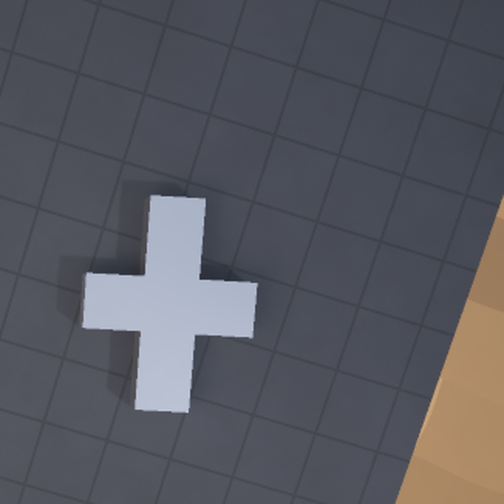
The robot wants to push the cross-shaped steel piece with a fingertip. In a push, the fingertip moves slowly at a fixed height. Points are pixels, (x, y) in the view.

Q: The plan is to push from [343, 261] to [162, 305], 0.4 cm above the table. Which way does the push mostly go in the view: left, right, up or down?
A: left

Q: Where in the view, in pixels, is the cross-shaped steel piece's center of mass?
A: [166, 305]

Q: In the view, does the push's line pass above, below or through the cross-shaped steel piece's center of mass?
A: Through it

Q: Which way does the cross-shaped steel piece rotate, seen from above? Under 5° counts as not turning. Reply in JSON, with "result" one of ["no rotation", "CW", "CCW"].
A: {"result": "no rotation"}
